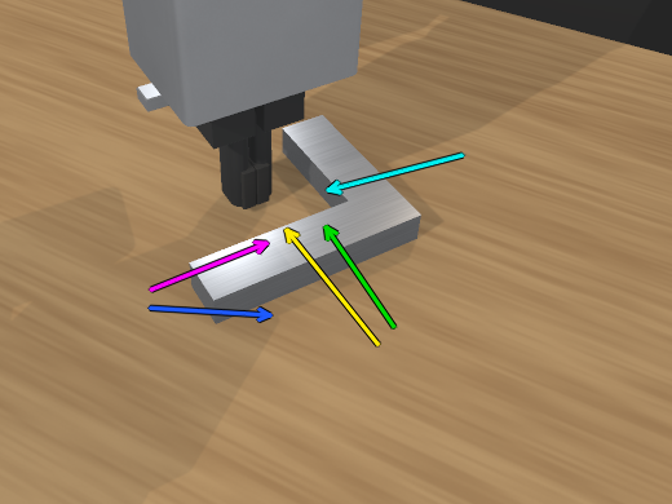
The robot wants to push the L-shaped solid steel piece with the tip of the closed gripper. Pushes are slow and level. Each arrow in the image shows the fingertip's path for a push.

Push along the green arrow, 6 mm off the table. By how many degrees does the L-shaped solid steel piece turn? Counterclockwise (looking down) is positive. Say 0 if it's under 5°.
0
